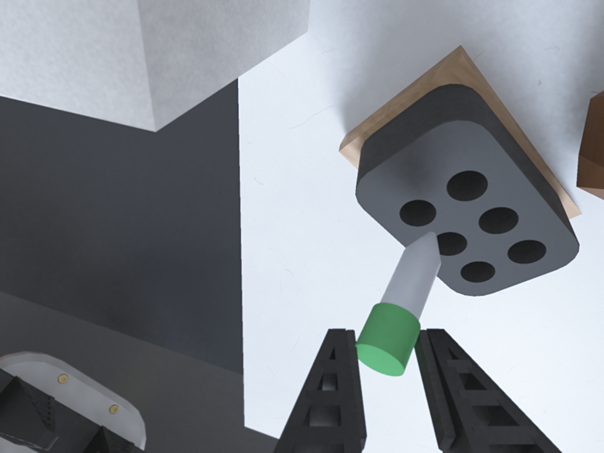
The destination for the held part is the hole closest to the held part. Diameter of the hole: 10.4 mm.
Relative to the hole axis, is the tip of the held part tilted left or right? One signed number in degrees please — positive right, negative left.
+19.1
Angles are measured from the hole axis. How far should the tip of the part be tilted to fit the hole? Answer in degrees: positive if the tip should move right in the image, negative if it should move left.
-19.1°
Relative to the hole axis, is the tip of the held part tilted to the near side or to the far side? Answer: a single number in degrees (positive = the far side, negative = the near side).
-2.1
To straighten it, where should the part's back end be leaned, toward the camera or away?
It should be leaned toward the camera.
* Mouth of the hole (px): (417, 213)
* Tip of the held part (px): (431, 234)
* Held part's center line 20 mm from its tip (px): (407, 291)
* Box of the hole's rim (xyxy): [399, 199, 436, 226]
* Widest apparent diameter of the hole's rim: 37 px
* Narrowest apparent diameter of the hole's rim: 27 px
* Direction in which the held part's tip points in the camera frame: [0.47, -0.68, 0.56]
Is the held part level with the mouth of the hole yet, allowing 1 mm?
No
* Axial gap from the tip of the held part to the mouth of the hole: 8.9 mm
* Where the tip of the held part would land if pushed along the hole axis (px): (430, 213)
